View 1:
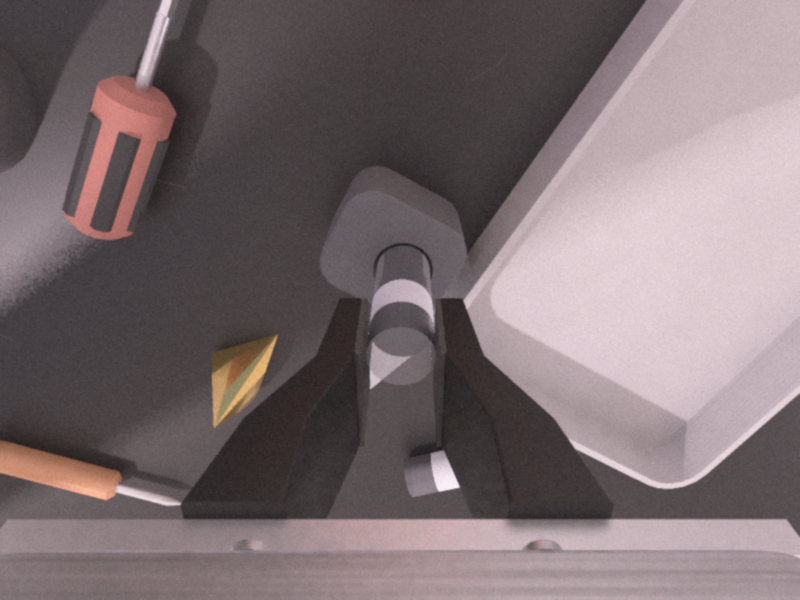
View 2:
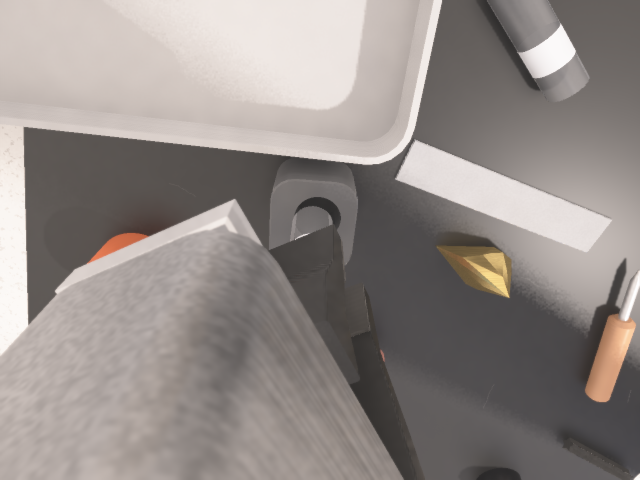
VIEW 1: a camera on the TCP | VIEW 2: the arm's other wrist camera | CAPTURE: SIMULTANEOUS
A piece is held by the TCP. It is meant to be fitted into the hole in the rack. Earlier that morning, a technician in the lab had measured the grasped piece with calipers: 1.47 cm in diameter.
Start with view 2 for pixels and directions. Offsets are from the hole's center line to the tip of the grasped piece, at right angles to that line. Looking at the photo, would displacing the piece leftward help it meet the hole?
No
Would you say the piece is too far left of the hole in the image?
Yes
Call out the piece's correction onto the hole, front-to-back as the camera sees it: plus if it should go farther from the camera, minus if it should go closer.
-0.8 mm
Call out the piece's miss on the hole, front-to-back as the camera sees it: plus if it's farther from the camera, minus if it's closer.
+0.8 mm
